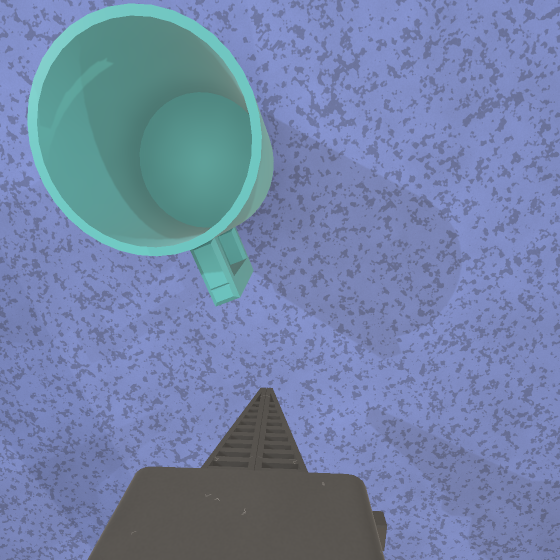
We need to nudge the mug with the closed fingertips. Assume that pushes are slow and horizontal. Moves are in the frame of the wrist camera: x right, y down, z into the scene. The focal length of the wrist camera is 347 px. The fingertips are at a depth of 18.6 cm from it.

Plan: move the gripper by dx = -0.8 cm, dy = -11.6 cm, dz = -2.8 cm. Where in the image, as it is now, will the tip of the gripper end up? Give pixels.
[246, 162]

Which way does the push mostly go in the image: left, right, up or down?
up

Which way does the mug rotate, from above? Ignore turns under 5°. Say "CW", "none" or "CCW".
CCW
